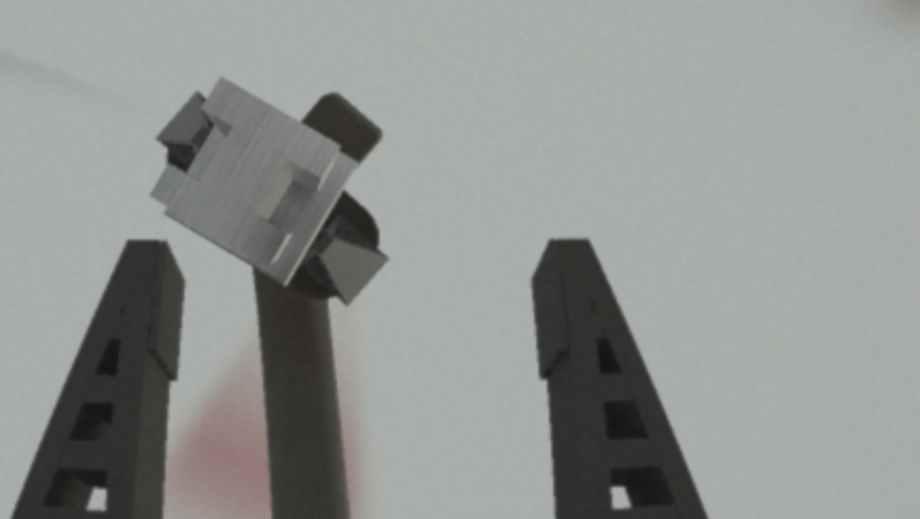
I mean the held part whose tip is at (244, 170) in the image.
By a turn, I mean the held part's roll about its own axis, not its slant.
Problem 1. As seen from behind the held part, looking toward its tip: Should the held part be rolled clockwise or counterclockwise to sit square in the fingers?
counterclockwise
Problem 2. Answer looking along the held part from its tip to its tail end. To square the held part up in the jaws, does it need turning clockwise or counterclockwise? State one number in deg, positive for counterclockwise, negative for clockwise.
-10.6
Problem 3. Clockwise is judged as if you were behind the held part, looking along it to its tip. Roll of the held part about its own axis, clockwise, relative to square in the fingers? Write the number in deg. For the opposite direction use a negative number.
10.6
